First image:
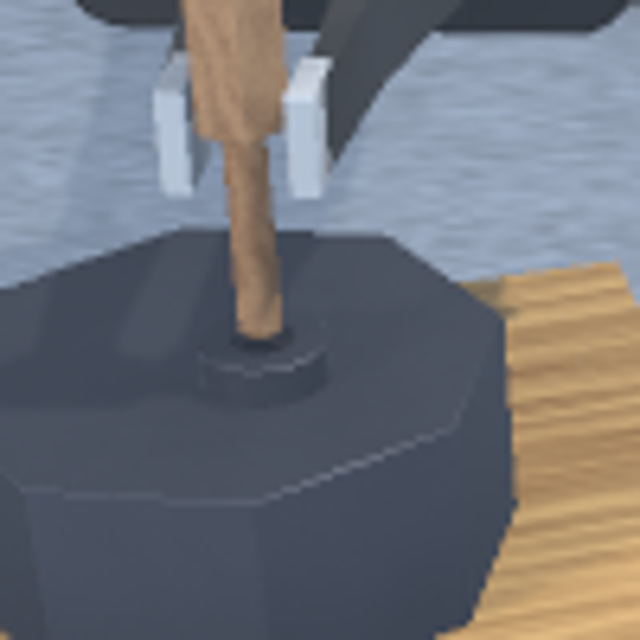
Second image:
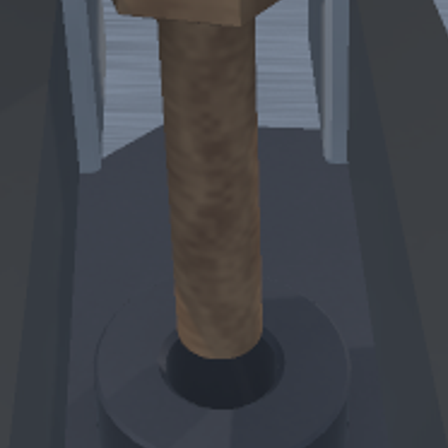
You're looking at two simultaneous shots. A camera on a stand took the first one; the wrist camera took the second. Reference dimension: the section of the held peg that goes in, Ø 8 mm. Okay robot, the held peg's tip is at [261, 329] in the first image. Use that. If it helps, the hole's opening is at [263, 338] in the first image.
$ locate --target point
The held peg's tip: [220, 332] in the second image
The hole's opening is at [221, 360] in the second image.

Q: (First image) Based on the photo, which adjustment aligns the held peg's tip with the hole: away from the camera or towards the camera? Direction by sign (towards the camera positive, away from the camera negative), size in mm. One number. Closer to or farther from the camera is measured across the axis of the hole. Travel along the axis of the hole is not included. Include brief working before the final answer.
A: The first image: leading end at [261, 329], hole at [263, 338]
The second image: leading end at [220, 332], hole at [221, 360]
Let g be the gap along the axis, d the offset away from the first image's camera, and s the offset to the right in the first image
s ≈ -0.2 mm
In the first image it looks 1.7 mm out along the axis: 0.88 g + 0.48 d = 1.7
In the second image it looks 2.5 mm out along the axis: 0.67 g - 0.71 d - 0.2 s = 2.5
Solving: g = 2.5 mm, d = -1.1 mm
Answer: -1.1
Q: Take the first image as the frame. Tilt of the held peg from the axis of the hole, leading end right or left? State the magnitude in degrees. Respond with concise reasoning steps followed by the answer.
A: Leading end at [261, 329]
50 mm back along its center line: [238, 78]
If it were straight, that would be at [231, 78]
The difference has a component of 6.7 px right
At about 5.71 px/mm, that's 6.7 / 5.71 = 1.2 mm
Its upper end leans asin(1.2 / 50) = 1° that way, so its leading end points left
Answer: left, 1°
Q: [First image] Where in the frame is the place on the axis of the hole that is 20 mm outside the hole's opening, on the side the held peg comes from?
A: [252, 241]
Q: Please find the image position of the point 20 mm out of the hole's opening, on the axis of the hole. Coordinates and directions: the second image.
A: [219, 201]
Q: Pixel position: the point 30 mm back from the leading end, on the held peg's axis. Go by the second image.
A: [208, 80]
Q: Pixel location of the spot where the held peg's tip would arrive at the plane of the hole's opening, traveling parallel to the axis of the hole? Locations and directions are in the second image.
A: [220, 351]
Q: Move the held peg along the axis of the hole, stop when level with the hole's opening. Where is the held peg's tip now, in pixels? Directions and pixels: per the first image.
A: [262, 341]
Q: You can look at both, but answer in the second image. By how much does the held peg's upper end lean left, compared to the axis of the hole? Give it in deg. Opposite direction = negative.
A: +1
